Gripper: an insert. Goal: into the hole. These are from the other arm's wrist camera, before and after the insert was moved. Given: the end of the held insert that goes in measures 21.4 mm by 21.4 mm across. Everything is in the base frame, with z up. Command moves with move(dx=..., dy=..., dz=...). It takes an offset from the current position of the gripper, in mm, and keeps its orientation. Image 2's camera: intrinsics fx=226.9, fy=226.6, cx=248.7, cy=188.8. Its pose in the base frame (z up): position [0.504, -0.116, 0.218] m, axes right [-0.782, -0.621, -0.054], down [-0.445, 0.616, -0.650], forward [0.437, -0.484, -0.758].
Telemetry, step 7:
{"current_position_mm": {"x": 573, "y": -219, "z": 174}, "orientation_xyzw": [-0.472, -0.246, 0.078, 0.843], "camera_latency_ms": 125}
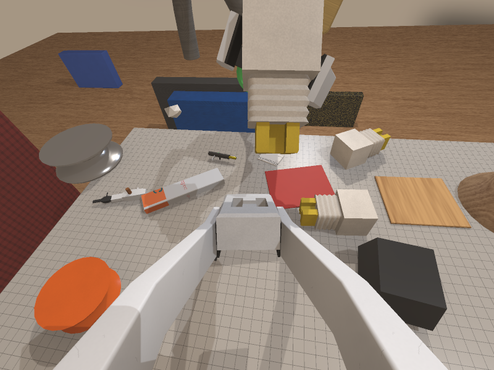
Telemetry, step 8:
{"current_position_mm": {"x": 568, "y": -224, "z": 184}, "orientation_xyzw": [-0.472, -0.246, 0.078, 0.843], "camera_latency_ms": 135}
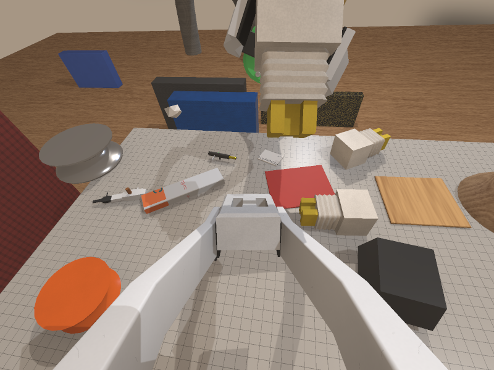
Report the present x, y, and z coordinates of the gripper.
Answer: {"x": 568, "y": -224, "z": 184}

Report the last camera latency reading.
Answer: 135 ms

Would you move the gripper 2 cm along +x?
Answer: move(dx=20, dy=0, dz=0)
